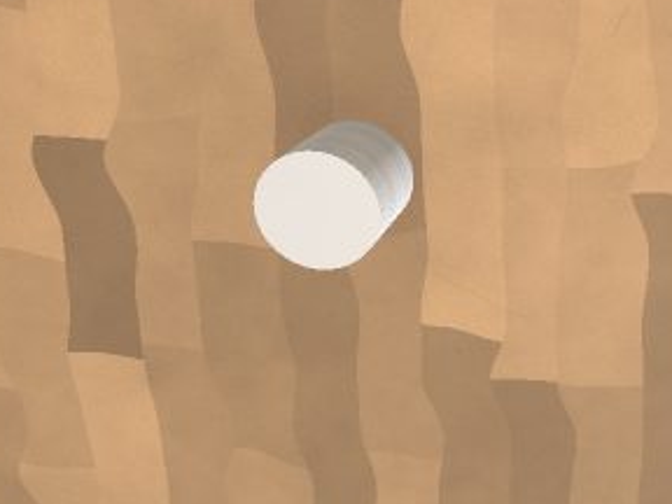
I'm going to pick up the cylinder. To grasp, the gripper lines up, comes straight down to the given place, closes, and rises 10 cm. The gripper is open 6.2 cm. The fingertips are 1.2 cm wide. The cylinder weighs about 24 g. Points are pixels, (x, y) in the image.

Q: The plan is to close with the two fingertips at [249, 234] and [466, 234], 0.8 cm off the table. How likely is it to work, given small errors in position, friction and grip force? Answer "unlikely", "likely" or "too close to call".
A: too close to call
